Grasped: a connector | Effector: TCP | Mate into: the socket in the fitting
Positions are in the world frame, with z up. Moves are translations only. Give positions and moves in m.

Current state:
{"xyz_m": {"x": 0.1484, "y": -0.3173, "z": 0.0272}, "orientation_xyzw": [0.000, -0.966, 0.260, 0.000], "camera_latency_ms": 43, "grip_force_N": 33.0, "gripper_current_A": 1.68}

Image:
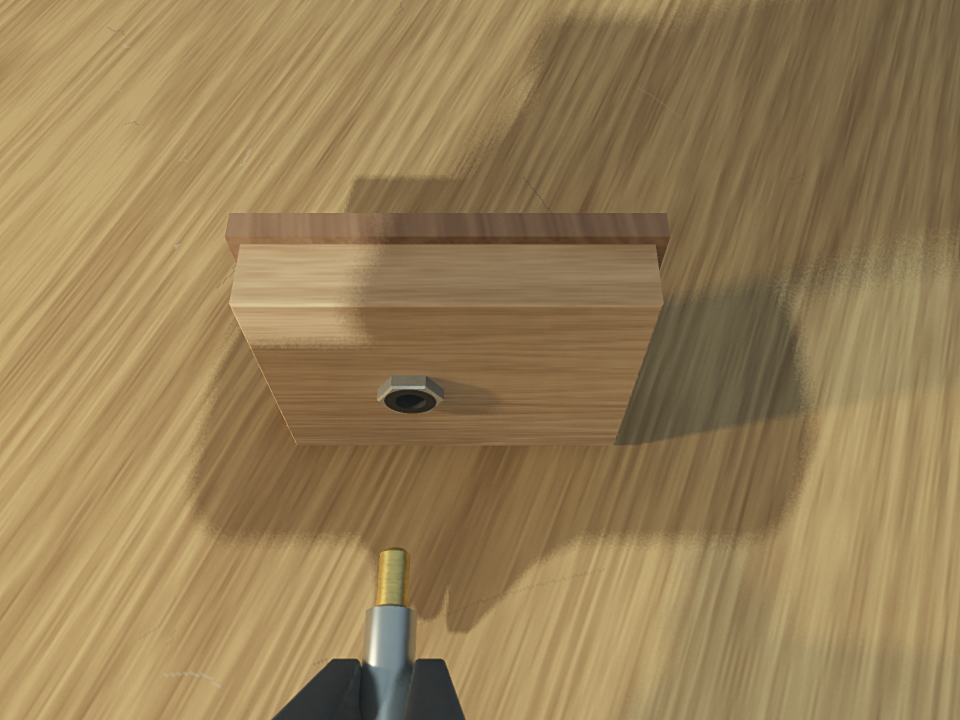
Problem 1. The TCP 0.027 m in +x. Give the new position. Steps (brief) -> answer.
Now at {"x": 0.1484, "y": -0.3173, "z": 0.0272}
Move by {"x": 0.0270, "y": 0.0000, "z": 0.0000}
x: 0.1484 + 0.0270 = 0.1754
y: -0.3173 + 0.0000 = -0.3173
z: 0.0272 + 0.0000 = 0.0272
Final answer: {"x": 0.1754, "y": -0.3173, "z": 0.0272}
